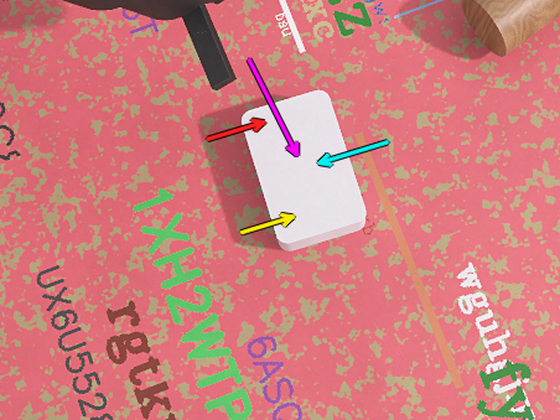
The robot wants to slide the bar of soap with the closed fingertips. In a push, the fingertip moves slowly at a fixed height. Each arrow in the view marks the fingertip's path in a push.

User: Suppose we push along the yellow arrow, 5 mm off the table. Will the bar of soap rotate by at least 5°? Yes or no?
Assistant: Yes
